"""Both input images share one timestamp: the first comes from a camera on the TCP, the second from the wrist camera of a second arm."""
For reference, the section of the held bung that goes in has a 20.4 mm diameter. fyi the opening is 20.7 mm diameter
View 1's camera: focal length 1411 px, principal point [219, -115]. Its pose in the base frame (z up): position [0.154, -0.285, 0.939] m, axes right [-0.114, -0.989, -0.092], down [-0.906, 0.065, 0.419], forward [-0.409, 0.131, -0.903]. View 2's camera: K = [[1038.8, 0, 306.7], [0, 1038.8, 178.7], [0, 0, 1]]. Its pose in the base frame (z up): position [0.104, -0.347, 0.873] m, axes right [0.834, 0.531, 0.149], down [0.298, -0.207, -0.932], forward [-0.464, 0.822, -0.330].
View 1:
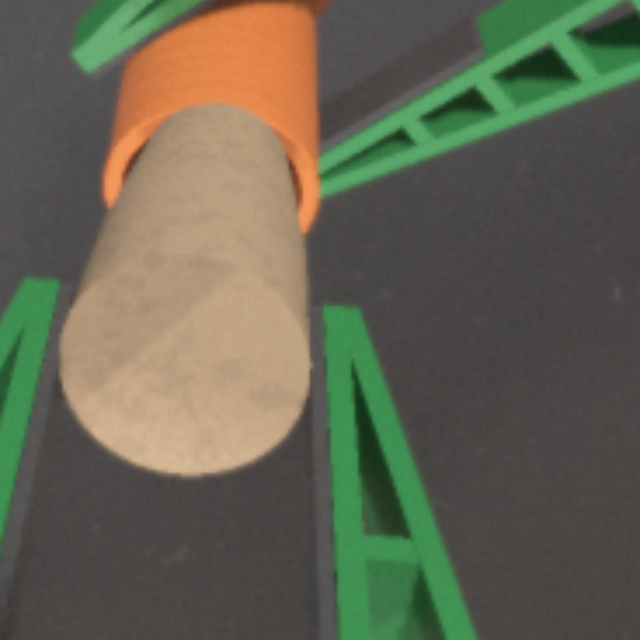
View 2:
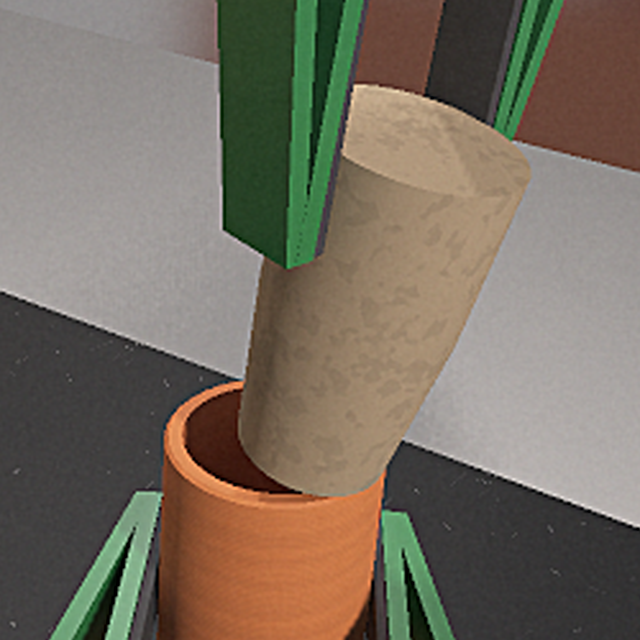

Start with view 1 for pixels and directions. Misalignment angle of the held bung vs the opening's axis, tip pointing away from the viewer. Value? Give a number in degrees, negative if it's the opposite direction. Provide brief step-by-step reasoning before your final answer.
If it were straight, the held bung would be seen about 40° from end-on
It's seen about 27° from end-on
Its rear end leans 40 - 27 = 13° toward the viewer, so its tip points away from the viewer
Answer: 13
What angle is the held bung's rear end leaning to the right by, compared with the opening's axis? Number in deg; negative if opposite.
-2
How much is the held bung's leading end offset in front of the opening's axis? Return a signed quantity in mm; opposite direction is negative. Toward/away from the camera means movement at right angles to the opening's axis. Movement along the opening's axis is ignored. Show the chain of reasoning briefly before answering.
View 1: tip at [215, 170], opening at [211, 193]
View 2: tip at [312, 440], opening at [276, 435]
Let g be the gap along the axis, d the offset away from view 1's camera, and s the offset to the right in view 1
s ≈ 0.3 mm
In view 1 it looks -2.6 mm out along the axis: 0.65 g + 0.76 d = -2.6
In view 2 it looks 3.7 mm across the axis (right is positive): -0.75 d - 0.67 s = 3.7
Solving: g = 2.1 mm, d = -5.2 mm
Answer: 5.2
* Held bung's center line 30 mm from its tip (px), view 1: [190, 324]
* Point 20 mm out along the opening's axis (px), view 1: [200, 325]
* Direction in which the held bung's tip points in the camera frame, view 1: [0.07, -0.27, 0.96]
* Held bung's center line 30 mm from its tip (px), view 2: [396, 196]
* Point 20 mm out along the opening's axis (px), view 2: [290, 269]
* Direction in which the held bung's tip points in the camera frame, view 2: [-0.26, 0.86, 0.43]
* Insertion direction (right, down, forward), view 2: [-0.08, 0.94, 0.33]
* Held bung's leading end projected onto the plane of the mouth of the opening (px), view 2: [310, 457]
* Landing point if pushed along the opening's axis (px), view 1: [216, 157]
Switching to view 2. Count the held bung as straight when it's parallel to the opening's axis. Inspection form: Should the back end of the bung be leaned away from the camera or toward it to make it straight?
The back end should be leaned 6° away from the camera.
